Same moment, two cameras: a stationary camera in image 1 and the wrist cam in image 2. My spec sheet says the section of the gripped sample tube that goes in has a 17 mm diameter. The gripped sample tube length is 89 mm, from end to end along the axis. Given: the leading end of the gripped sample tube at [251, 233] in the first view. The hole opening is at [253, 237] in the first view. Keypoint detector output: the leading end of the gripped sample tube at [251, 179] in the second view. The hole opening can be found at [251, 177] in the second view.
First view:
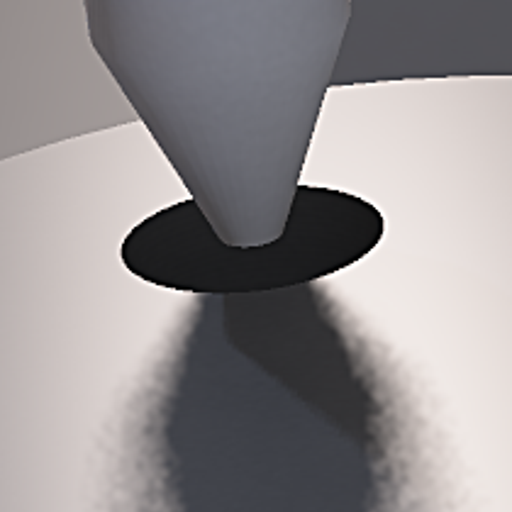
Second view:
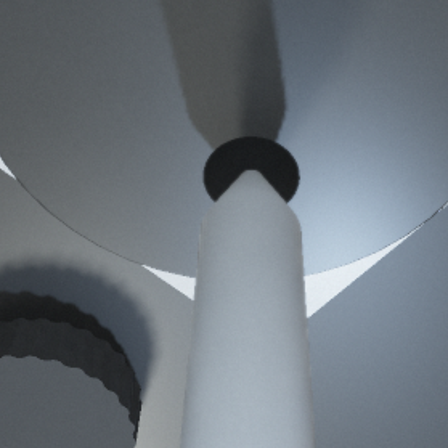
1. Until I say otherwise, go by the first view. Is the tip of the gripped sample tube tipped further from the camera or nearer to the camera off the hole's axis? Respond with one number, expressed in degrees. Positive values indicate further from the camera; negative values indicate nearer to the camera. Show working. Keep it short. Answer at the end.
Tip at [251, 233]
10 mm back along its center line: [231, 96]
If it were straight, that would be at [231, 96]
The difference has a component of 0.1 px nearer to the camera
At about 5.62 px/mm, that's 0.1 / 5.62 = 0.0 mm
Its back end leans asin(0.0 / 10) = 0° that way
Final answer: 0
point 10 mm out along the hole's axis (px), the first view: [233, 100]
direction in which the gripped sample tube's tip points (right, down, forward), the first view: [0.03, 0.86, 0.50]
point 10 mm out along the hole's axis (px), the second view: [250, 212]
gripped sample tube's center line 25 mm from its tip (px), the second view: [250, 274]
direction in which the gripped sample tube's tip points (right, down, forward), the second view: [0.02, -0.42, 0.91]
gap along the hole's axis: 0.2 mm
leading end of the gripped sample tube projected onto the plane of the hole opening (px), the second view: [251, 179]
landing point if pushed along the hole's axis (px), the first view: [251, 235]
